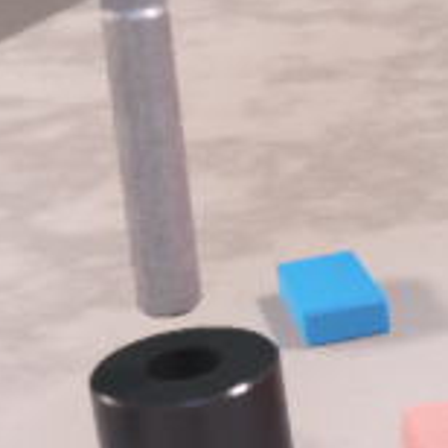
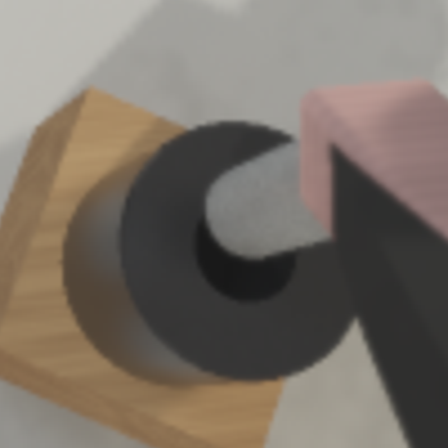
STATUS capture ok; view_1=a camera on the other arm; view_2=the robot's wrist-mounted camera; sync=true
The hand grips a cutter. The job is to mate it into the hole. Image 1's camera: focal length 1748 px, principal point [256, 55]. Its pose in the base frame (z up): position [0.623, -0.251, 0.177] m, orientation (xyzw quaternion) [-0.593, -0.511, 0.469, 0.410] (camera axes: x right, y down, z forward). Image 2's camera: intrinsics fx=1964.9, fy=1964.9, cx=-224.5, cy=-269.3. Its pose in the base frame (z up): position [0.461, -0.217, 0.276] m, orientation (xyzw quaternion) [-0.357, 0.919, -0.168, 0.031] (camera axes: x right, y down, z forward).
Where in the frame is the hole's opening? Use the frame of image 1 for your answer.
[183, 363]
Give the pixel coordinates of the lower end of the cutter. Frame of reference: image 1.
[170, 307]
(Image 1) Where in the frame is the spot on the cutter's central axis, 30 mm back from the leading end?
[139, 51]
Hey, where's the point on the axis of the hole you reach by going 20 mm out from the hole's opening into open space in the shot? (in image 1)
[158, 200]
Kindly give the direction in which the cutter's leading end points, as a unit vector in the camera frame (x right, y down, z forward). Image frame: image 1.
[0.10, 0.96, 0.25]
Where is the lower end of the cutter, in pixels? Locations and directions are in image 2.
[247, 212]
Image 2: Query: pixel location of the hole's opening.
[245, 248]
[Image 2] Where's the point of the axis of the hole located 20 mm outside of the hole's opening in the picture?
[317, 227]
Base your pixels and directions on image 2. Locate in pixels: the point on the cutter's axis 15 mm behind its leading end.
[295, 195]
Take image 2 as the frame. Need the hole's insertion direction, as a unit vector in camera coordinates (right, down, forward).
[-0.06, 0.33, 0.94]
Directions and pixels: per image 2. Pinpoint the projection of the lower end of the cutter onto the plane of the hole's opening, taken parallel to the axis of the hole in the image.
[221, 221]
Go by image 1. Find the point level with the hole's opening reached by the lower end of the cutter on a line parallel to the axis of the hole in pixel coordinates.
[180, 374]
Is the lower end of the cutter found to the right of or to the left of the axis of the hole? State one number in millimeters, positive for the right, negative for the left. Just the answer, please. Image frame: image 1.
-1
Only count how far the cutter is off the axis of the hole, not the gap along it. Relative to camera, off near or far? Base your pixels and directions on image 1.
Near
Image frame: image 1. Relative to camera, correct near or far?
Far
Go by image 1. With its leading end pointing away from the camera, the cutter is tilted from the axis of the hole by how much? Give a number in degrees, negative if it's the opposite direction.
+2
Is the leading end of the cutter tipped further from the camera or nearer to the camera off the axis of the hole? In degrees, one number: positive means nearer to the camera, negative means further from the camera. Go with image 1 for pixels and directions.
-2
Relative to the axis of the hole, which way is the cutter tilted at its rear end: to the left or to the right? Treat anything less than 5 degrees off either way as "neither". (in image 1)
neither
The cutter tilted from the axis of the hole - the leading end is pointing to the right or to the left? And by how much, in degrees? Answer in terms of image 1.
left, 2 degrees
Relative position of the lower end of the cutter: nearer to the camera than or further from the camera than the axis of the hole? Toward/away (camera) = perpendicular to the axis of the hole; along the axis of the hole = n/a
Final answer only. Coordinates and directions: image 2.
nearer
